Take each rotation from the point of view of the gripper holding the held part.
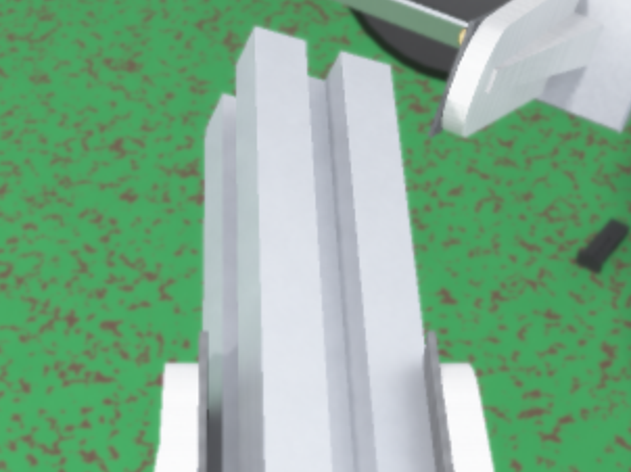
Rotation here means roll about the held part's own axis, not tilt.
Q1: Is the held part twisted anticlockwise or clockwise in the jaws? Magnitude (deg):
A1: clockwise, 20°
